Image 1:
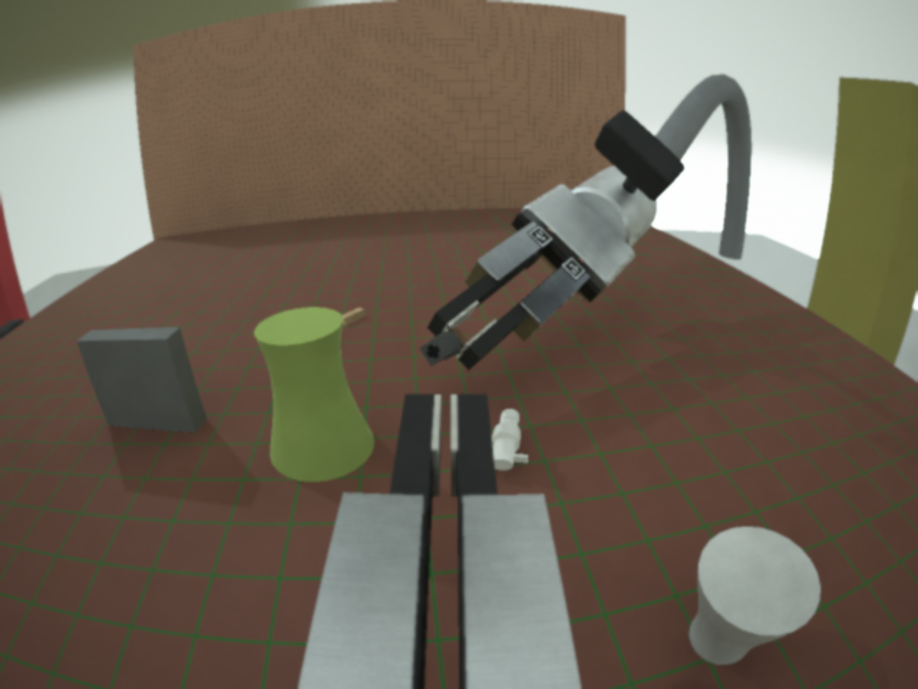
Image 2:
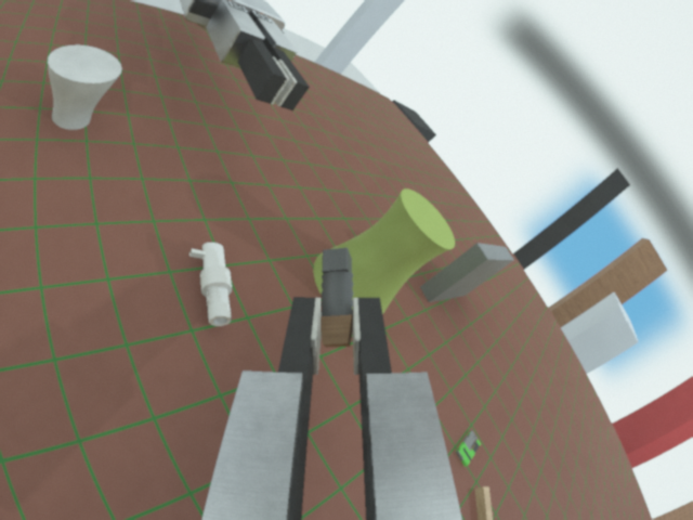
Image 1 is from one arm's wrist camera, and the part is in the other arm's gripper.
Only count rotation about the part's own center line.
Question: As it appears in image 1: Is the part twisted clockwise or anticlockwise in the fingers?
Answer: clockwise
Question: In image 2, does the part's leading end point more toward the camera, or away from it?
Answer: away
